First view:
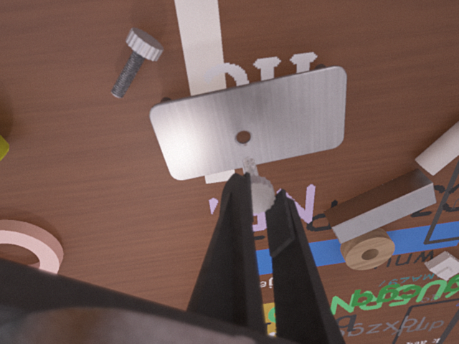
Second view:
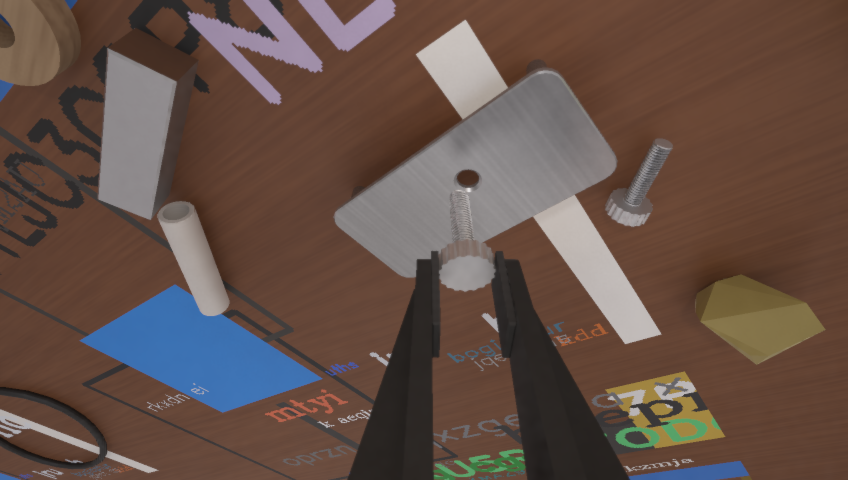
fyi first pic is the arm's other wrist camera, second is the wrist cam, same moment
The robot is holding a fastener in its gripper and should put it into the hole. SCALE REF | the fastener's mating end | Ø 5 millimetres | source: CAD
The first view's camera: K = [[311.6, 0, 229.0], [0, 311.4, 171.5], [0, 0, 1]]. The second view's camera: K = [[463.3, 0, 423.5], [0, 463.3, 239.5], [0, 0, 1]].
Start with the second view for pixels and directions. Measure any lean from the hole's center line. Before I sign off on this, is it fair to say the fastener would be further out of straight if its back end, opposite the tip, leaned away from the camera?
Yes
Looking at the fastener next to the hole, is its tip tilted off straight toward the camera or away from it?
Its tip is tilted off toward the camera.
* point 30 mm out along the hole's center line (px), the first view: (257, 185)
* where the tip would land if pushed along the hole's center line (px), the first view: (244, 146)
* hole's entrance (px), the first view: (243, 138)
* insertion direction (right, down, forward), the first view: [-0.11, -0.59, 0.80]
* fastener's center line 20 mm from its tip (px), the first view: (254, 191)
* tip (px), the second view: (458, 196)
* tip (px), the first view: (248, 162)
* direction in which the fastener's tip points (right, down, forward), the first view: [-0.05, -0.51, 0.86]
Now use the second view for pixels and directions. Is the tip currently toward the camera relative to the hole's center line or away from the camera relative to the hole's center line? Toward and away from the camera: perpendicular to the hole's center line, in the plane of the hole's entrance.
toward
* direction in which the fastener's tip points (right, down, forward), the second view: [-0.02, -0.74, 0.68]
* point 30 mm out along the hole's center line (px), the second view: (466, 264)
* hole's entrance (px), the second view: (467, 180)
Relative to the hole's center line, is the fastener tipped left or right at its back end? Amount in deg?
right, 5°
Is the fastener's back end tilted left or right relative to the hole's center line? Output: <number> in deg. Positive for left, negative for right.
-5
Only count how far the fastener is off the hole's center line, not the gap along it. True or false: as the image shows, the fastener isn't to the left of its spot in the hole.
False
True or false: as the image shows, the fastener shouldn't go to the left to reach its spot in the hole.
True
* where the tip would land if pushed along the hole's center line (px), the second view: (459, 170)
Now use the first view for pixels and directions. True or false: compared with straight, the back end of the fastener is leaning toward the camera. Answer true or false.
true
